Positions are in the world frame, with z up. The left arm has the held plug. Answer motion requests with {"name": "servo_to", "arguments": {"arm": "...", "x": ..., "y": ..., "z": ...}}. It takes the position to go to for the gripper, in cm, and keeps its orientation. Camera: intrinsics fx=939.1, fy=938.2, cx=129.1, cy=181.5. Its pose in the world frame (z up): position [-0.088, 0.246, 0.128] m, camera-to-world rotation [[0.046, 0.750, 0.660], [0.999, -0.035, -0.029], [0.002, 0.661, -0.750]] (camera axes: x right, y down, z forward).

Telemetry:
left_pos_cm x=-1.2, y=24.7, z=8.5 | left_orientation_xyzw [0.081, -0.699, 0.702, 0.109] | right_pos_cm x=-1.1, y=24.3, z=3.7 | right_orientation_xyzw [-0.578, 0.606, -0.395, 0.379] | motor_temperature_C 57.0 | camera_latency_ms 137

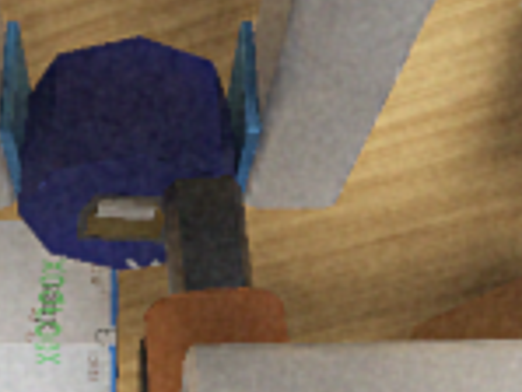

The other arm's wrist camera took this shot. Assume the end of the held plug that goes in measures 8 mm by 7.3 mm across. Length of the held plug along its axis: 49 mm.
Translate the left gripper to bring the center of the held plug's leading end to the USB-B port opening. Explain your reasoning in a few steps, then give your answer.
Now at x=-1.2, y=24.7, z=8.5
Move by x=0.9, y=-0.8, z=-0.5
x: -1.2 + 0.9 = -0.3
y: 24.7 - 0.8 = 23.9
z: 8.5 - 0.5 = 8.0
Final answer: {"name": "servo_to", "arguments": {"arm": "left", "x": -0.3, "y": 23.9, "z": 8.0}}

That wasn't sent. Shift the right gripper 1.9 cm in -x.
{"name": "servo_to", "arguments": {"arm": "right", "x": -3.0, "y": 24.3, "z": 3.7}}
